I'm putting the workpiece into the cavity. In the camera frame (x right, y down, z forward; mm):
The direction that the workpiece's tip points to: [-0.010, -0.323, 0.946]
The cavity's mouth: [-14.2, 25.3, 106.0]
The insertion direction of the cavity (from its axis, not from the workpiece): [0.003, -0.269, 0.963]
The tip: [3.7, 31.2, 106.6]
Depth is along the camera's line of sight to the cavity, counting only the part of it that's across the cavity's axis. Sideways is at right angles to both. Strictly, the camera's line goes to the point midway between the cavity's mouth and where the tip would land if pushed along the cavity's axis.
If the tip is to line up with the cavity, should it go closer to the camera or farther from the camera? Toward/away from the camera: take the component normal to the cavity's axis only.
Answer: closer
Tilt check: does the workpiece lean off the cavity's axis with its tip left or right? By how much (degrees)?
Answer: left, 1°
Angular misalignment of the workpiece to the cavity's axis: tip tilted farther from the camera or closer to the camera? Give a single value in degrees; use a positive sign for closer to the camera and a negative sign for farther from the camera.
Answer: 3
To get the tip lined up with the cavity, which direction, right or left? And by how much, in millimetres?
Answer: left, 18.3 mm
